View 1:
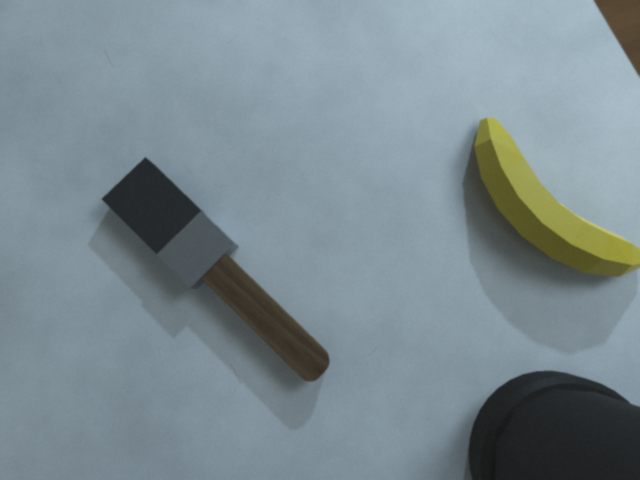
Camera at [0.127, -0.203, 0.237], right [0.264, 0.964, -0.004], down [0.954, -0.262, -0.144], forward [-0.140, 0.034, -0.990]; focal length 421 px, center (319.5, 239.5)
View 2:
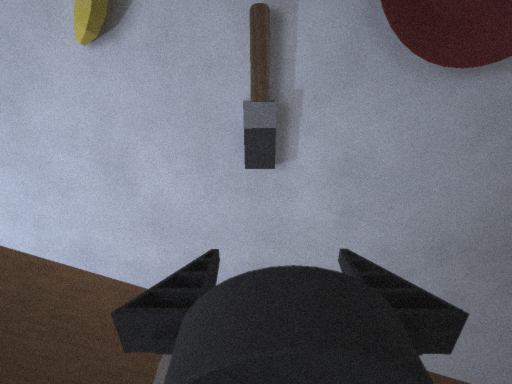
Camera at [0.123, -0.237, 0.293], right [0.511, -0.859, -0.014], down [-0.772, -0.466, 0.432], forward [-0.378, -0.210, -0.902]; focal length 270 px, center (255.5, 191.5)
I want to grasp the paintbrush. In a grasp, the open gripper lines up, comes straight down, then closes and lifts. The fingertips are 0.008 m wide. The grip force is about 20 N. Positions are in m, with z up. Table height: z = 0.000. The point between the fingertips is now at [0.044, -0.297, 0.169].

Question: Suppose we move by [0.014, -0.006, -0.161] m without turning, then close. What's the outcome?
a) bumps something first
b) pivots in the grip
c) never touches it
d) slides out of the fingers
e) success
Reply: a
